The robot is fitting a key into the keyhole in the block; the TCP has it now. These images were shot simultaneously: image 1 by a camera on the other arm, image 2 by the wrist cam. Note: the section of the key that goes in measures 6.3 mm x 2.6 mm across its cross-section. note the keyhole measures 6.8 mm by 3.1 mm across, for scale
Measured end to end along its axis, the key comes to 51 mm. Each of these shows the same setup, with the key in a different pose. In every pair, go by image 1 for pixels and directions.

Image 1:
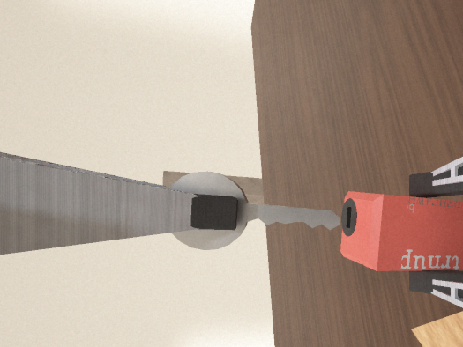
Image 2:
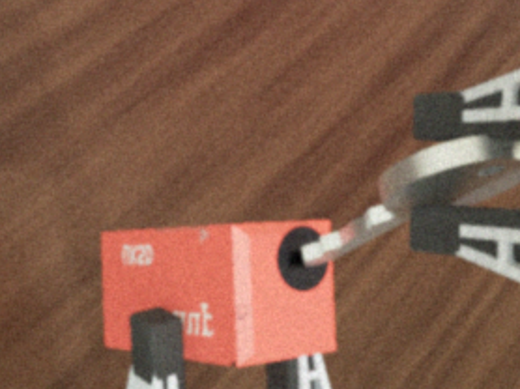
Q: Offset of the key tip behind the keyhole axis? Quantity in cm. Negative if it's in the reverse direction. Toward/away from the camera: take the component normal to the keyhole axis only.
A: 0.0

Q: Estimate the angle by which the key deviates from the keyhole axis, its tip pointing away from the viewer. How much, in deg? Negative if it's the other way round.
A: -18

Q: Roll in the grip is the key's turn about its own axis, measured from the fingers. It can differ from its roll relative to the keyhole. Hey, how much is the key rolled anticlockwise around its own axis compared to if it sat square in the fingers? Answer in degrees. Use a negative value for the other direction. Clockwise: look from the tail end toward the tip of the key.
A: 0

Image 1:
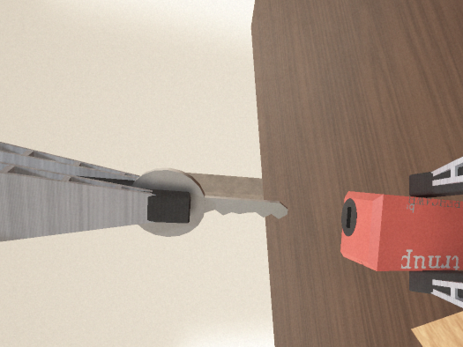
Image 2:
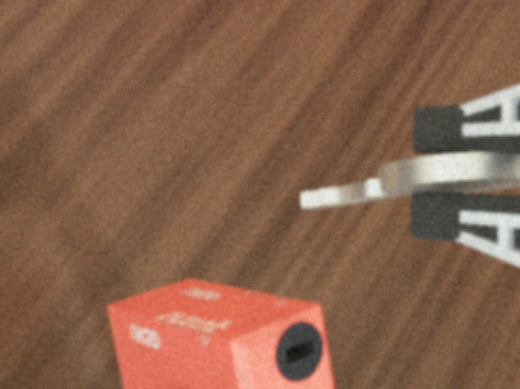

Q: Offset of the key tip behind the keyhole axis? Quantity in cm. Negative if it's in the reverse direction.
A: +3.2

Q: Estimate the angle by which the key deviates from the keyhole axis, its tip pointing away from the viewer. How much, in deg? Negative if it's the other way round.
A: -8

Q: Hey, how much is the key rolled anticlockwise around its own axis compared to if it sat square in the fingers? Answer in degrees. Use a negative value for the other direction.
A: 0

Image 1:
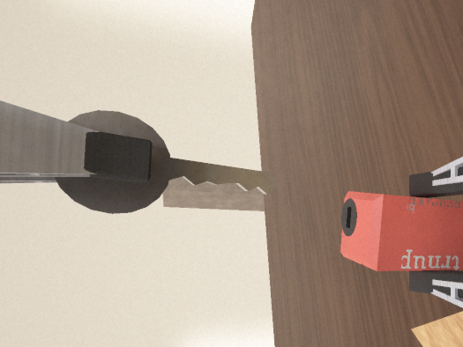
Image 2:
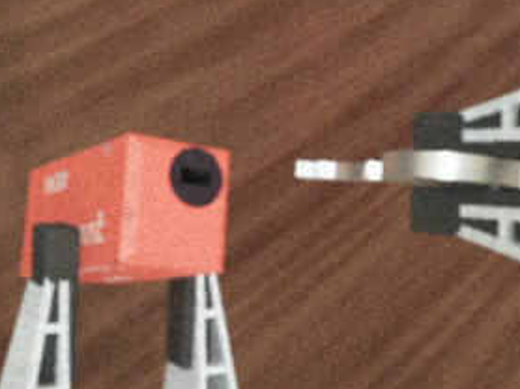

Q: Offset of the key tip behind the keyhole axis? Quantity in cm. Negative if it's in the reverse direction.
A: -0.1

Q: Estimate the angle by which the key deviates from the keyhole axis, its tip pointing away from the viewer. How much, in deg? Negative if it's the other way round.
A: +8

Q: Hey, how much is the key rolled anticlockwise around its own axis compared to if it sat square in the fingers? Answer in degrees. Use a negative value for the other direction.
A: -5
